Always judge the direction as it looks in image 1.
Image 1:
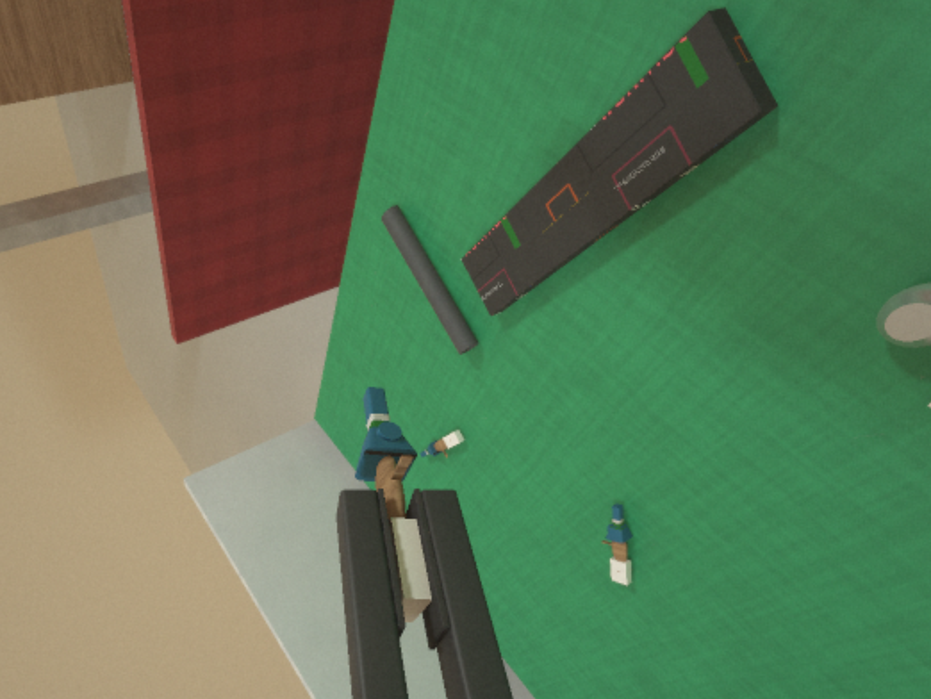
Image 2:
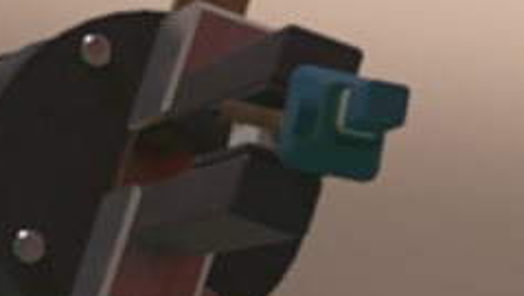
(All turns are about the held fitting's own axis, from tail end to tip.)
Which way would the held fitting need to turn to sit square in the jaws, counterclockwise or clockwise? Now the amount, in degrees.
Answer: Counterclockwise, 7 degrees

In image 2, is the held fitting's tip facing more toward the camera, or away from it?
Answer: Toward
